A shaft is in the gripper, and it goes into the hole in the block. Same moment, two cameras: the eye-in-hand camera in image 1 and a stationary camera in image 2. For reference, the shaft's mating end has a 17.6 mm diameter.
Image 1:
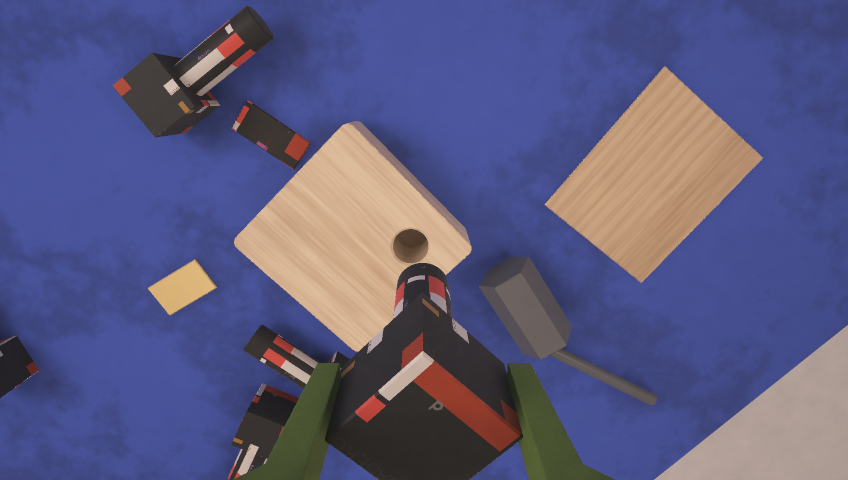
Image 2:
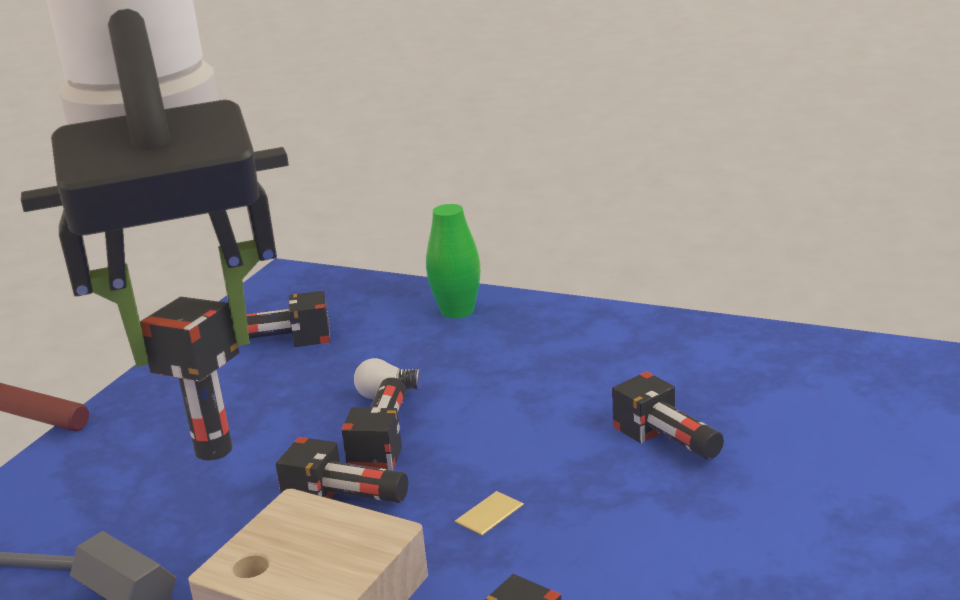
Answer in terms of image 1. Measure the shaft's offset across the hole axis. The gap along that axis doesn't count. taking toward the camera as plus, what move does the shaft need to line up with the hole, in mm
-10.1 mm

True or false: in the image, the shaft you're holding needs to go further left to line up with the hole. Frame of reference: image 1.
True

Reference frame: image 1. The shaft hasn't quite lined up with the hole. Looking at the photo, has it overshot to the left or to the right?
It has overshot to the right.

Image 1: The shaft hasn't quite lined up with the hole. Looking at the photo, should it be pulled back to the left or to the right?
It should be pulled back to the left.

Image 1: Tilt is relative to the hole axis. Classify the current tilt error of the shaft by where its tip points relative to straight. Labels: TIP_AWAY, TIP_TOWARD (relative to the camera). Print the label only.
TIP_TOWARD

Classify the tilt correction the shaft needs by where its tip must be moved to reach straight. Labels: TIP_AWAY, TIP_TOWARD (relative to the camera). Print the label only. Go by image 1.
TIP_AWAY

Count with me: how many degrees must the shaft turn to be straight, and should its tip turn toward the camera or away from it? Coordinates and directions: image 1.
2.8 degrees, away from the camera.
